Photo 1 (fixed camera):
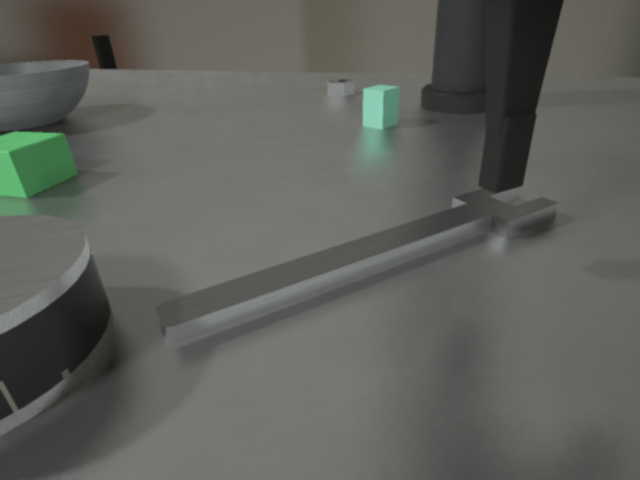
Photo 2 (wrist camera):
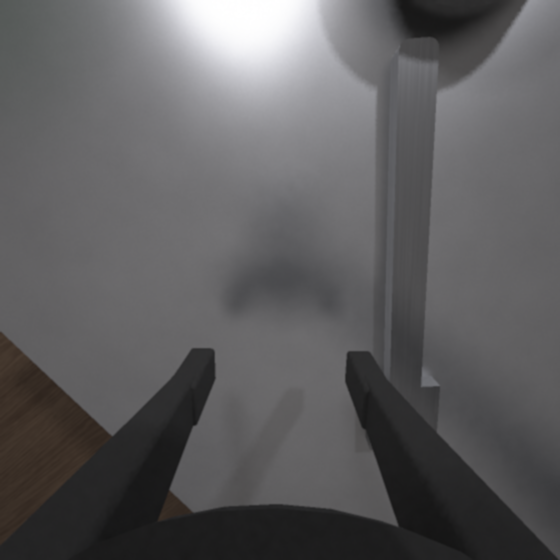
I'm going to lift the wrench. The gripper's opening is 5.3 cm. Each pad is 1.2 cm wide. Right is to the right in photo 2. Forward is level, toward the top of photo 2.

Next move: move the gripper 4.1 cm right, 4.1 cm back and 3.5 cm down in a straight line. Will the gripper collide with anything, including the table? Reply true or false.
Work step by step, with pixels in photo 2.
Path of the gripper's tip: [280, 365] to [356, 403]
Height above the table: 3.9 cm to 0.4 cm
After 5.8 cm, a finger hits the wrench at [412, 411].
Answer: true
